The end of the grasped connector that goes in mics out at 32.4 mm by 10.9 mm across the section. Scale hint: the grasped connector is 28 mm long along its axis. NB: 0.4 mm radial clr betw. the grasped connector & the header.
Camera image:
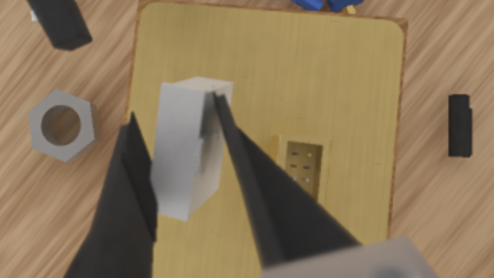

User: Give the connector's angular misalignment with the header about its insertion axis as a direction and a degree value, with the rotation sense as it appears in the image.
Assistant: clockwise 4 deg
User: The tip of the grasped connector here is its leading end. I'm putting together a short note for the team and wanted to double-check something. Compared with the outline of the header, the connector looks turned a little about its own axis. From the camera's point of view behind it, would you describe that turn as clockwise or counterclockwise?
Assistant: Clockwise
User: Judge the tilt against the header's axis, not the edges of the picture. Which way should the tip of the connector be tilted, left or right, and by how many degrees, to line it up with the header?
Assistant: Left, 17 degrees
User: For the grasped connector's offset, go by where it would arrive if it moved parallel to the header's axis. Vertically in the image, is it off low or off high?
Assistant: High
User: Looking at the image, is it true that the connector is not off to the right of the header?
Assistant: Yes
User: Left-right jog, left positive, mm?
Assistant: -30 mm
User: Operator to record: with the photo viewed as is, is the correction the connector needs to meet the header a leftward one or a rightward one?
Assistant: Rightward
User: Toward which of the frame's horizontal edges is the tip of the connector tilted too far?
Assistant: Toward the top edge
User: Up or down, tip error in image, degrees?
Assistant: Up 13°
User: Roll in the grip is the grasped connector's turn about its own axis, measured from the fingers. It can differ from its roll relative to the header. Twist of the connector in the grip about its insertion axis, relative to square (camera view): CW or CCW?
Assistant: CW
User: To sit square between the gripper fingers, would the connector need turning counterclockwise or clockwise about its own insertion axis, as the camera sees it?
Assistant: Counterclockwise
